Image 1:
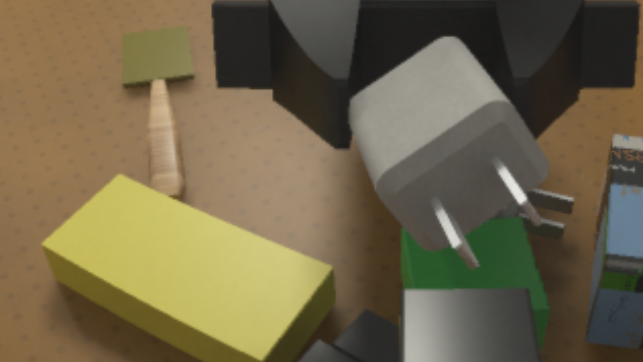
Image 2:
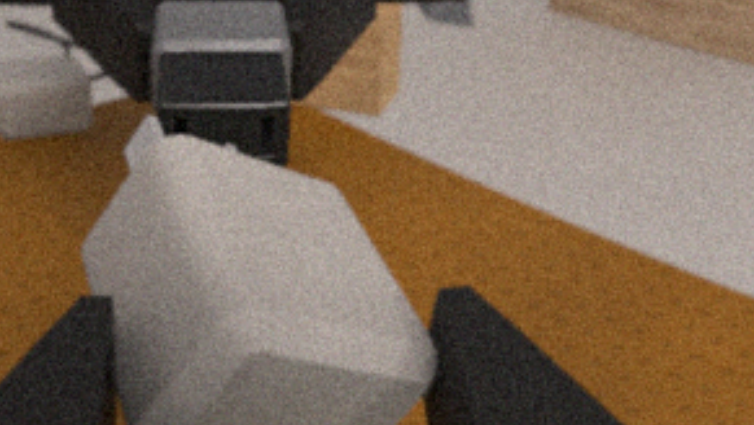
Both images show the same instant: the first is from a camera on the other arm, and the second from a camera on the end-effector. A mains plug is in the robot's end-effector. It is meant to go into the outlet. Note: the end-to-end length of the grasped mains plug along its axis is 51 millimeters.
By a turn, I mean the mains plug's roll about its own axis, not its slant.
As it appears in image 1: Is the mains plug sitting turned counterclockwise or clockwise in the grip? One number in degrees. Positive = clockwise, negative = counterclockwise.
-32

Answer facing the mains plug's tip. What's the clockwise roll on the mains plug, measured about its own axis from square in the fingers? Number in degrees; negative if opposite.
-32
